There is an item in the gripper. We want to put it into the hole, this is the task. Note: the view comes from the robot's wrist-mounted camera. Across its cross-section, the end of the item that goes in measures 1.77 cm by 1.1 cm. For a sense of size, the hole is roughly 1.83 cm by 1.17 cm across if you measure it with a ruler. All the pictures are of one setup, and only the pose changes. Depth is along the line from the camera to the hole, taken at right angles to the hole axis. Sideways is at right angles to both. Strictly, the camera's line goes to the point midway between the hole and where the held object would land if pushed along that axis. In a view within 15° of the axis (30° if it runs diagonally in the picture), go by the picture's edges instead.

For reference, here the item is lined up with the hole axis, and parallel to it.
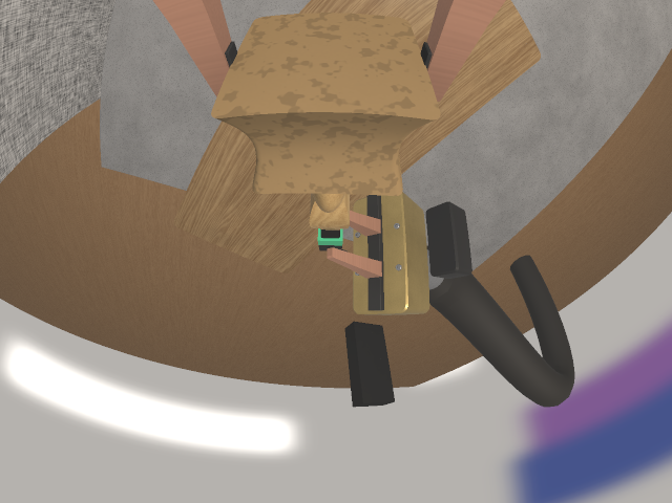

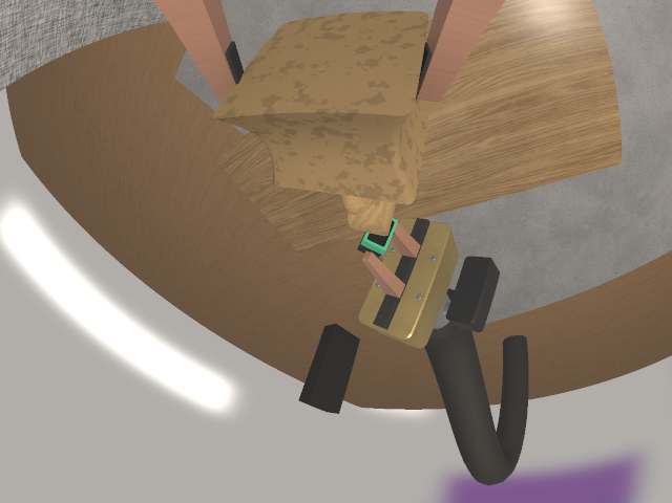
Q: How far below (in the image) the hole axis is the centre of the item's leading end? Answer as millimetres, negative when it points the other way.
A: -0.6
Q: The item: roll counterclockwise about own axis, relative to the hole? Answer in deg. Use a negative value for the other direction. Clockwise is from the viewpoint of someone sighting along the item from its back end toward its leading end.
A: 9
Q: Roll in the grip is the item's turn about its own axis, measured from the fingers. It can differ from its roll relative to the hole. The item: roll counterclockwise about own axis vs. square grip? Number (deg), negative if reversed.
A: -16
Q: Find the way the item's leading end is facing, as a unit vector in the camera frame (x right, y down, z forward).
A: [0.26, 0.29, 0.92]

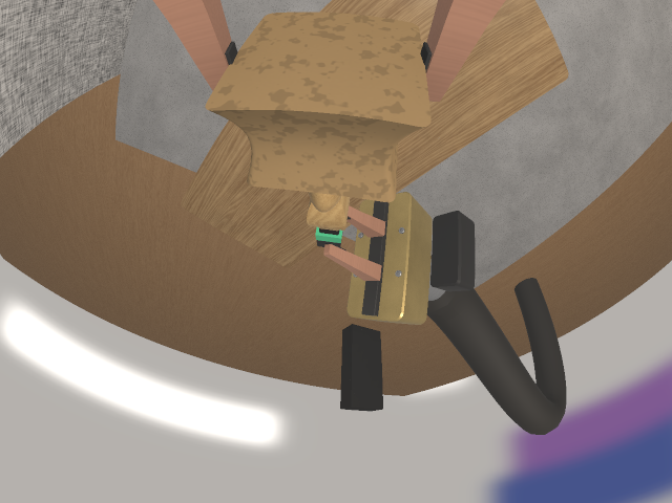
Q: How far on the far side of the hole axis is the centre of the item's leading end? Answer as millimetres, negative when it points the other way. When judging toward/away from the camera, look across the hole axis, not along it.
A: 0.0
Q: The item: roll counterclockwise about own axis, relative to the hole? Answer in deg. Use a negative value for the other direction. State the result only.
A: 0
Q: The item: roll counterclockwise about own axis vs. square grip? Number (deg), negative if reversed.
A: -7
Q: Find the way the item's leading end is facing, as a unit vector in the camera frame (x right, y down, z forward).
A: [-0.01, 0.26, 0.97]

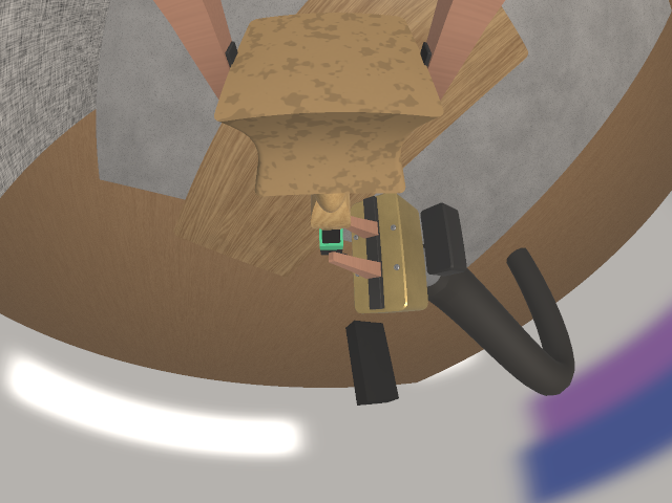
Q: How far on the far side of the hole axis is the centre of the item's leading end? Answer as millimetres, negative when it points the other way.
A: 0.3
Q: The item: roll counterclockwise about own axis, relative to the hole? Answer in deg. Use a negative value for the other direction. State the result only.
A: 0
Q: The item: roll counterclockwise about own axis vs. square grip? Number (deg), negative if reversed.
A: 3
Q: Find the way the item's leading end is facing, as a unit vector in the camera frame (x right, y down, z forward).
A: [-0.01, 0.26, 0.97]

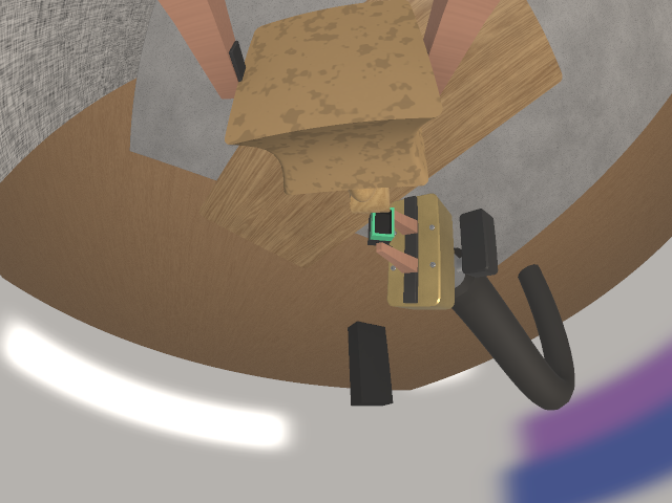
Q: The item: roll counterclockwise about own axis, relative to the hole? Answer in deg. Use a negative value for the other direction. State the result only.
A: 3
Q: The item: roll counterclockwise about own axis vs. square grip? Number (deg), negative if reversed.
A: 1
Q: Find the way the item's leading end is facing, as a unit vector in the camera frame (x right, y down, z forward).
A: [0.23, 0.15, 0.96]

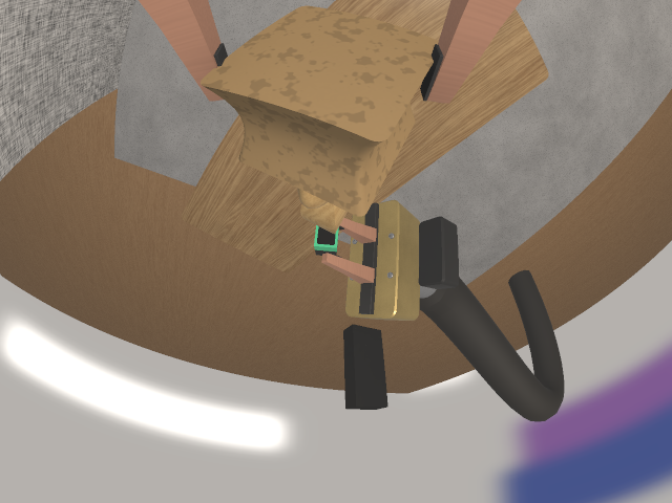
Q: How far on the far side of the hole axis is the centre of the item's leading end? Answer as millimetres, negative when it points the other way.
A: -1.0
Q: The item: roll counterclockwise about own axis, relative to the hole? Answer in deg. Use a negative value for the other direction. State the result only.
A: -23
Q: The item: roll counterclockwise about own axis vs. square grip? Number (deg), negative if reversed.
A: -27
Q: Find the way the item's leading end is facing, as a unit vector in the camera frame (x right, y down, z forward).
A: [-0.01, 0.26, 0.96]
